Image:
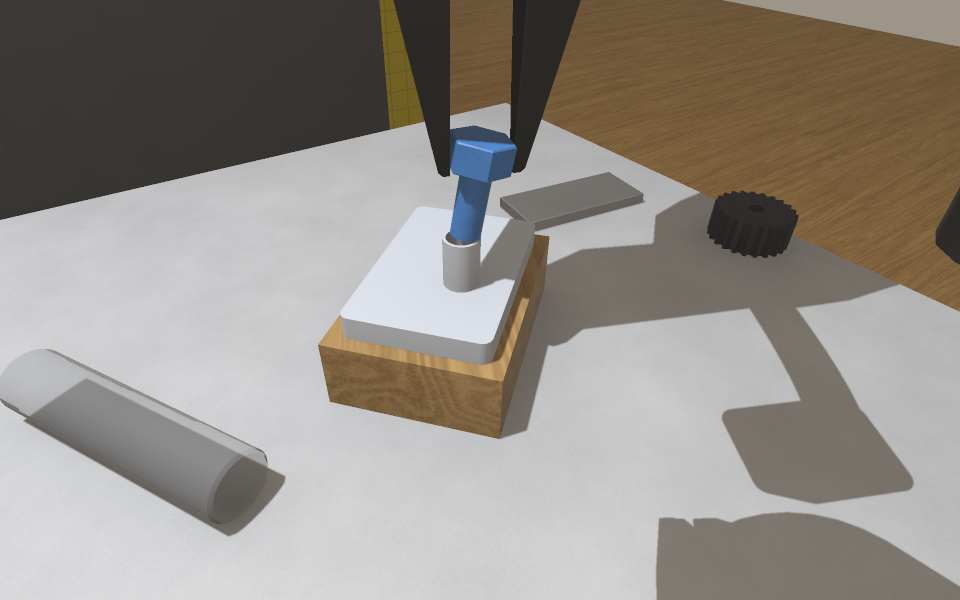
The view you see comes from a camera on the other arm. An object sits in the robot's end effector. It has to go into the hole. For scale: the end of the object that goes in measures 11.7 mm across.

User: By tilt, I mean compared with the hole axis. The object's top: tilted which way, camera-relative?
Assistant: Away from the camera.
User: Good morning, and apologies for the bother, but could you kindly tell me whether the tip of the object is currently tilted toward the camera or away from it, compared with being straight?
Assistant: Toward
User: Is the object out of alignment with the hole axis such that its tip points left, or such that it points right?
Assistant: left
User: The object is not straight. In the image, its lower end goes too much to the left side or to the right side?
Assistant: left
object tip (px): (465, 233)
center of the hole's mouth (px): (461, 237)
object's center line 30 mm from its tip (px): (479, 158)
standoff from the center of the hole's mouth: 1.1 mm
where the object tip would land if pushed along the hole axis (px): (465, 236)
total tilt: 10°
